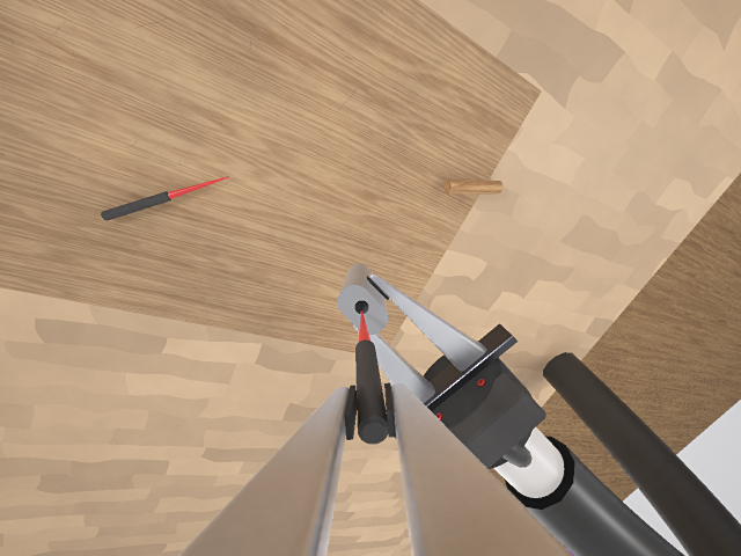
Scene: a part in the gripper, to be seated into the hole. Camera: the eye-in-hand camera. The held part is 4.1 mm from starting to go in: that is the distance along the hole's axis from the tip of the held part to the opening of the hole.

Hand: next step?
Swing the part's tail end 3 deg left, pivoting on its tip. Move the part 1.3 mm closer to the camera. Then slide it straight in.
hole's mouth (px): [361, 307]
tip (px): [361, 312]
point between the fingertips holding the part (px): [370, 394]
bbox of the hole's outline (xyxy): [354, 300, 368, 314]
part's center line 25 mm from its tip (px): [363, 328]
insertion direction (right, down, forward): [0.00, -0.19, 0.98]
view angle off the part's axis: 17 deg
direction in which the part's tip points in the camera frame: [-0.05, -0.19, 0.98]
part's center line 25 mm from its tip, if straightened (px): [360, 328]
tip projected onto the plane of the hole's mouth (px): [361, 309]
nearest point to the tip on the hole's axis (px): [361, 309]
